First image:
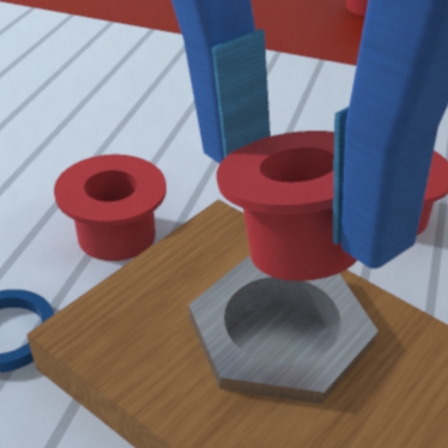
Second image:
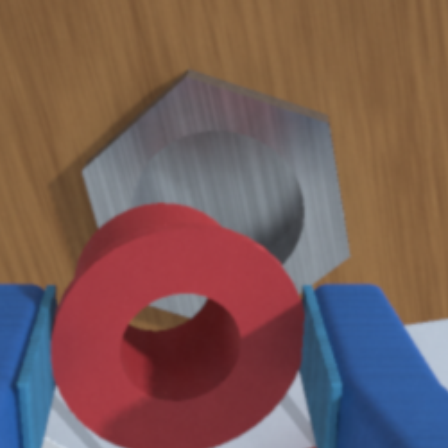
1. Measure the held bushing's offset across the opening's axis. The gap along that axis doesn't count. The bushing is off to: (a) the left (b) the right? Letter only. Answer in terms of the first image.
b
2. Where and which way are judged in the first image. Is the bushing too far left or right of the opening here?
right
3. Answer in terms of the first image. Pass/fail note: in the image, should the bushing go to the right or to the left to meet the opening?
To the left
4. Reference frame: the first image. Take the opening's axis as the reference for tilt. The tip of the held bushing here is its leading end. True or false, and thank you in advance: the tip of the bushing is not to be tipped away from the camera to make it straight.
False
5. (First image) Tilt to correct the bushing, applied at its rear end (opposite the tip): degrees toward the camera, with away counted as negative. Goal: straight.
9°
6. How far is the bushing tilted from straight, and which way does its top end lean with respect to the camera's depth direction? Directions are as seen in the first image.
9 degrees, top end away from the camera
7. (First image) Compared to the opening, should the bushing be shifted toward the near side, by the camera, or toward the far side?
Toward the far side, 7 mm.
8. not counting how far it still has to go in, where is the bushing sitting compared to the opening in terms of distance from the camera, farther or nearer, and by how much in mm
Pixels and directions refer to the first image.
nearer, 7 mm
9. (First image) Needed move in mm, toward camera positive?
-7 mm
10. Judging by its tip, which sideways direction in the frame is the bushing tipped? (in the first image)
Right
